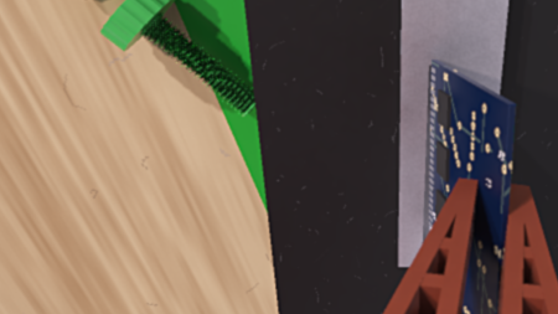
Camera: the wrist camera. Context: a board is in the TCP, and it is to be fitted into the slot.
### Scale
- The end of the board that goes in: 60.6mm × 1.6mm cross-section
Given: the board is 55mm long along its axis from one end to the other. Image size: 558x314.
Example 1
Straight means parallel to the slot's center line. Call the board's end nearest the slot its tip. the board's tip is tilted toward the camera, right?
no
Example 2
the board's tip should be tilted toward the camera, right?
yes
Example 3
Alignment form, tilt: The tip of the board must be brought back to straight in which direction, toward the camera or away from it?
The tip must be brought back 6° toward the camera.
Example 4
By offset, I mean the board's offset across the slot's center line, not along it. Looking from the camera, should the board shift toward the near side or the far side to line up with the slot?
Far side
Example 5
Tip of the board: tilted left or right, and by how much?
Left by 14°
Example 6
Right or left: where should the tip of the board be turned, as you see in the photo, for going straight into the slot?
right
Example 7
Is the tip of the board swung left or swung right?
It's swung left.
